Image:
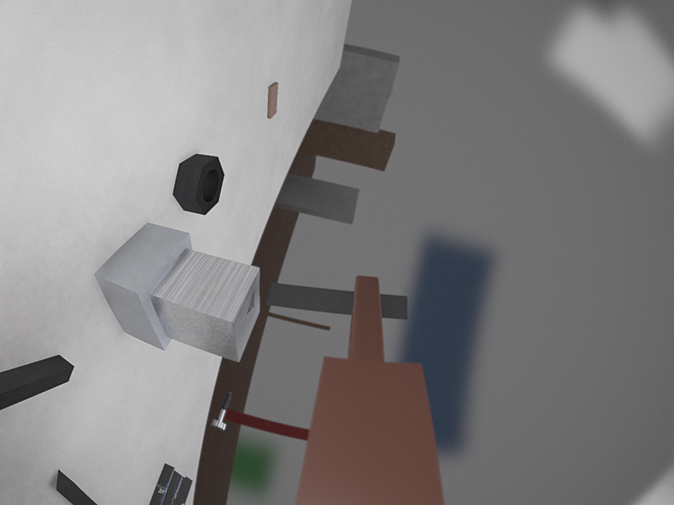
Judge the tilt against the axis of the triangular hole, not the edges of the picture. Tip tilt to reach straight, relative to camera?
6.9° toward the camera.
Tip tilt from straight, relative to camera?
6.9° away from the camera.
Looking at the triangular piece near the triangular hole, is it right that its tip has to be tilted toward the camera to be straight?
Yes
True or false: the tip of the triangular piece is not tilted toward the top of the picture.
True
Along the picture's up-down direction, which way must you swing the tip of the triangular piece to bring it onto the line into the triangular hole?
Upward
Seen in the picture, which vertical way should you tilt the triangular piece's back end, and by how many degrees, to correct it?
Down, 6.2°
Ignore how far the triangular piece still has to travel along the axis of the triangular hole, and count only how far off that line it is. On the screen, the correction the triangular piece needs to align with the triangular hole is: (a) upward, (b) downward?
(b) downward
